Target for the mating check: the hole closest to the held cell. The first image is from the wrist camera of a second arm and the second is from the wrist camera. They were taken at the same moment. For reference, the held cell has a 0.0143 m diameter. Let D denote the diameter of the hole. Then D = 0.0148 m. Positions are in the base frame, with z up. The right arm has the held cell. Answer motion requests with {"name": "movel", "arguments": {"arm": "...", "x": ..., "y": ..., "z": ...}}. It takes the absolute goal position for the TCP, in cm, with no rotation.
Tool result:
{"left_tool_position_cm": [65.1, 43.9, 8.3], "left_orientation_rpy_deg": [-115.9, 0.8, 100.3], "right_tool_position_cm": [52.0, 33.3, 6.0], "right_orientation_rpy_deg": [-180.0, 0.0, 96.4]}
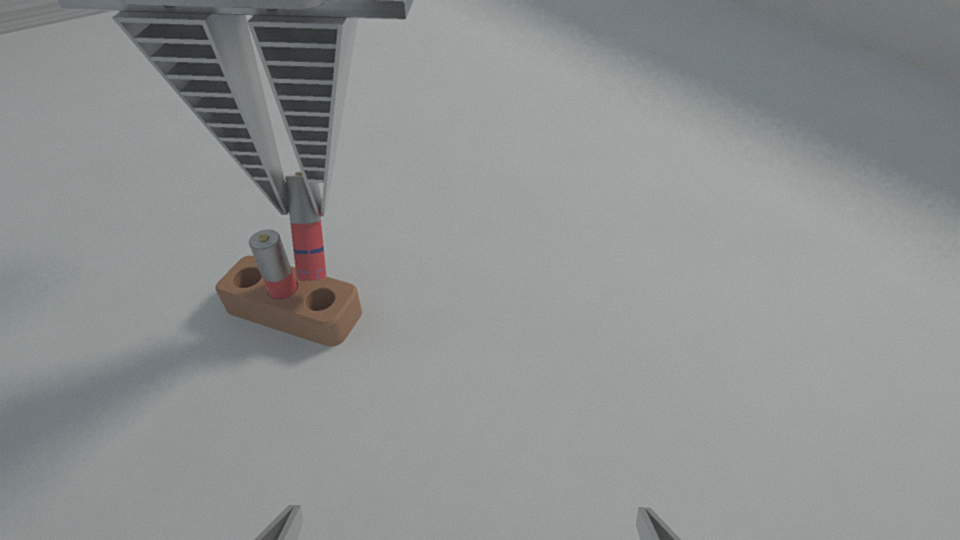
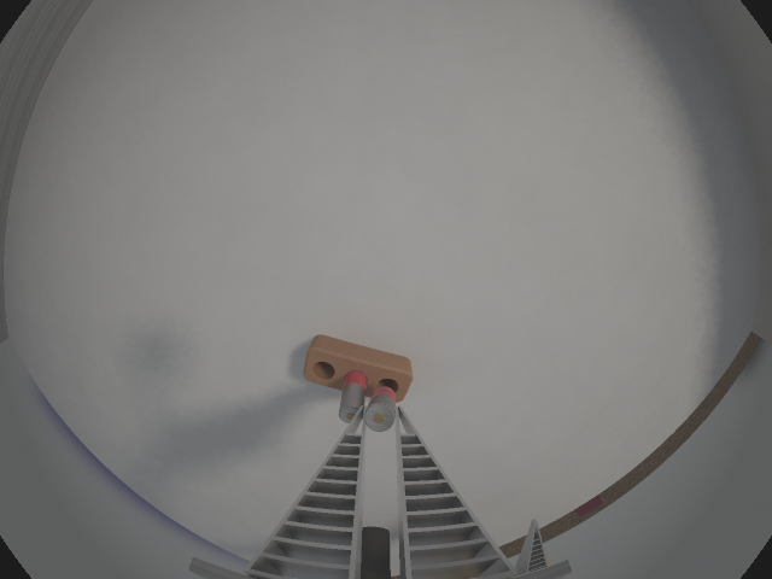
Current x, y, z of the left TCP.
[65.1, 43.9, 8.3]

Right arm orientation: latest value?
[-180.0, 0.0, 96.4]

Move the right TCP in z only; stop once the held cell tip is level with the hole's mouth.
{"name": "movel", "arguments": {"arm": "right", "x": 52.0, "y": 33.3, "z": 4.7}}
